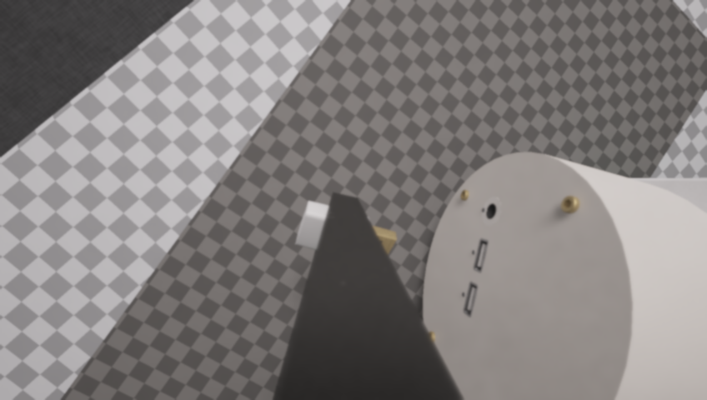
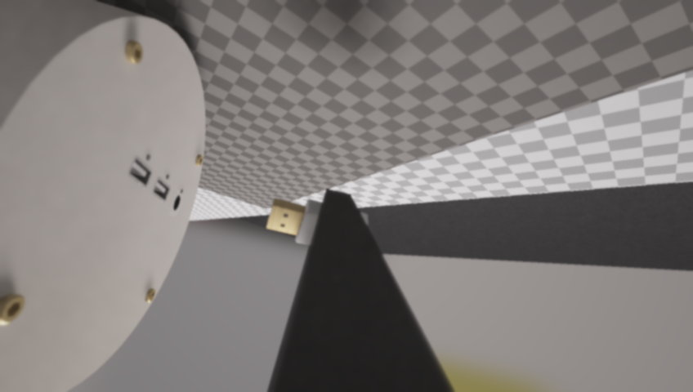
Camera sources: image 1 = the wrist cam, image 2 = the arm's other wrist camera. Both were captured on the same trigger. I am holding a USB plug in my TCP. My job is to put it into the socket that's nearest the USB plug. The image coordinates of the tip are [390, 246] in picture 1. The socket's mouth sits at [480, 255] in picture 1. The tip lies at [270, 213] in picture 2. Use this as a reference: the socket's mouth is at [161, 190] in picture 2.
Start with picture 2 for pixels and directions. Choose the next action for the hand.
Tilt the USB plug's back end 3° to the near side, pivoting on its tip. Twist it 35° counterclockwise, as seen from its back end. Shift the USB plug 1 mm toward the bottom of the picture and 3 mm to the far side. Then guide it straight in.
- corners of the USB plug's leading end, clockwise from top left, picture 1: [396, 231], [397, 239], [385, 260], [384, 251]
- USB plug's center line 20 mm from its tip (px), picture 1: [342, 233]
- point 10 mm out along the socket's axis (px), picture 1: [459, 251]
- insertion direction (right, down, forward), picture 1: [0.96, 0.21, 0.19]
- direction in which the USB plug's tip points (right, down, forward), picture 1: [0.94, 0.27, 0.19]
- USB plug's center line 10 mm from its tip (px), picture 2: [296, 219]
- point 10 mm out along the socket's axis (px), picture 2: [190, 196]
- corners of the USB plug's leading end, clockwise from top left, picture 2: [274, 197], [268, 220], [266, 228], [272, 205]
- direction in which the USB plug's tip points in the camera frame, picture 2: [-0.94, -0.25, -0.21]
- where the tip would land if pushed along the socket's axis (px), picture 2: [158, 187]
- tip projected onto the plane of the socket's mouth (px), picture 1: [479, 263]
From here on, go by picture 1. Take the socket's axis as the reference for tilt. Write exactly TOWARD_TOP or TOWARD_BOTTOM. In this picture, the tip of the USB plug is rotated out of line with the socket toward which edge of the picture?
TOWARD_BOTTOM
